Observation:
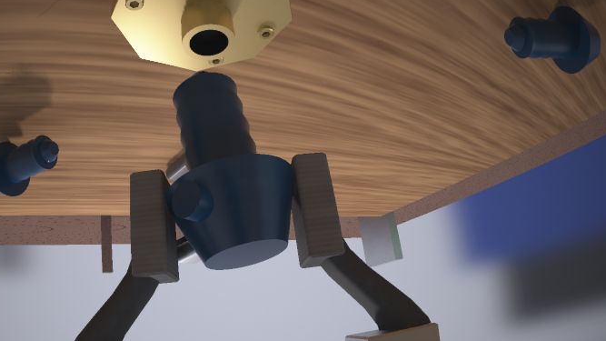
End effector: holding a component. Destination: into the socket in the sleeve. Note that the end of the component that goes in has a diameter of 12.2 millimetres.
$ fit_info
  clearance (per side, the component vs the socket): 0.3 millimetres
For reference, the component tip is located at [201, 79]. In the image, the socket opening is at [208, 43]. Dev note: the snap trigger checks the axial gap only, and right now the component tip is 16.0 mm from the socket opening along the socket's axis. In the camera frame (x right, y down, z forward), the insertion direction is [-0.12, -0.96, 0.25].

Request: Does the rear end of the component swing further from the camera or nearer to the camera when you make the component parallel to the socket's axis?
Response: Further

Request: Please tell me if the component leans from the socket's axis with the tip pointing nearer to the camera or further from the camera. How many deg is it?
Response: Further, 6 deg

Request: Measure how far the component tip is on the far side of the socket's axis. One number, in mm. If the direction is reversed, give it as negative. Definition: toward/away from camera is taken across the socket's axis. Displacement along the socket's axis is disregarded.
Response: -1.2

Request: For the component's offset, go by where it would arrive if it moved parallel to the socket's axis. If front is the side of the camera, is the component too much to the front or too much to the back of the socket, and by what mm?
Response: Too much to the front, 1.2 mm.

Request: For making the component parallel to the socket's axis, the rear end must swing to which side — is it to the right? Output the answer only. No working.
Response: No

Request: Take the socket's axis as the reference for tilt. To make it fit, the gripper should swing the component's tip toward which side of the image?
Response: Right
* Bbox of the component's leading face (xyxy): [189, 71, 212, 88]
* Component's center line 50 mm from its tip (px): [241, 237]
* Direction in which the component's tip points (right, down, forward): [-0.24, -0.91, 0.35]
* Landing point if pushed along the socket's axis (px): [198, 41]
